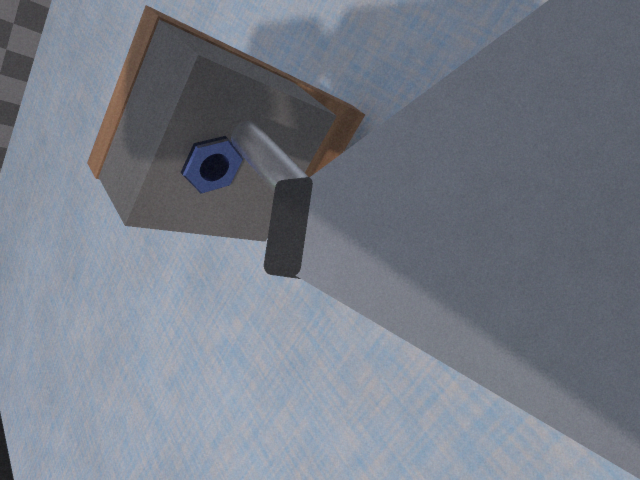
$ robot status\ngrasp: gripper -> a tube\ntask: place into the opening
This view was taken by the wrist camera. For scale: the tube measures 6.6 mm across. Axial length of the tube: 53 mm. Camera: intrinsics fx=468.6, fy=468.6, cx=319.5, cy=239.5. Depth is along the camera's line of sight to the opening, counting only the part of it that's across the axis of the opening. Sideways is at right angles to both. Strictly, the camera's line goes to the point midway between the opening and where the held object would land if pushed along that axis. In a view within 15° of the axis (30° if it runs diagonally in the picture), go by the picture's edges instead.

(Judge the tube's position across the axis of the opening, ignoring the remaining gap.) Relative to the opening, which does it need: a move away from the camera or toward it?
away
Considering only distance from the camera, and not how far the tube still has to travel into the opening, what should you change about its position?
Move it farther from the camera
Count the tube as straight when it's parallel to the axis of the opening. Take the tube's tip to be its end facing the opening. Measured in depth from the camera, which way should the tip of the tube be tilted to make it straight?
Toward the camera
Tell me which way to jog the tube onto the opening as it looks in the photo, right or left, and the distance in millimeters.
Left, 10 millimeters
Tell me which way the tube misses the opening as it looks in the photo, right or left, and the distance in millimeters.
Right, 10 millimeters
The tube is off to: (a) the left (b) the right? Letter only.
b
